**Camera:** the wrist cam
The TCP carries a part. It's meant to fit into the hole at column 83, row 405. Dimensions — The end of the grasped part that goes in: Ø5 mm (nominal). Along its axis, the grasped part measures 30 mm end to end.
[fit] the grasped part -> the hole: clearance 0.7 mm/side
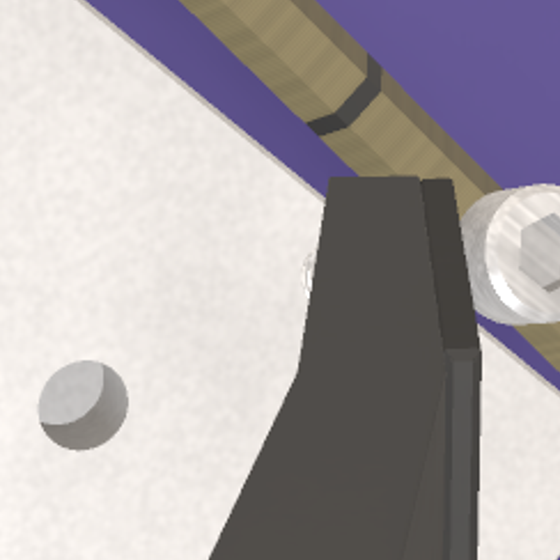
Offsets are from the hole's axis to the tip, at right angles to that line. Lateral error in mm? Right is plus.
14.8 mm
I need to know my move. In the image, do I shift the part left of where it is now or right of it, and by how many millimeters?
Left of it, 14.8 mm
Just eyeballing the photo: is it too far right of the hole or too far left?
It's too far right.
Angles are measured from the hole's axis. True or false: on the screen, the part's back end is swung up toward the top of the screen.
True
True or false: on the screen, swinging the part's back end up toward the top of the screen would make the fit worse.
True
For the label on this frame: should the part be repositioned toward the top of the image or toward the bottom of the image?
Bottom
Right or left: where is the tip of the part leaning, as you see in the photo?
left
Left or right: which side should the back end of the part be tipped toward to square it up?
Left
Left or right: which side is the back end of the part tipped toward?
Right
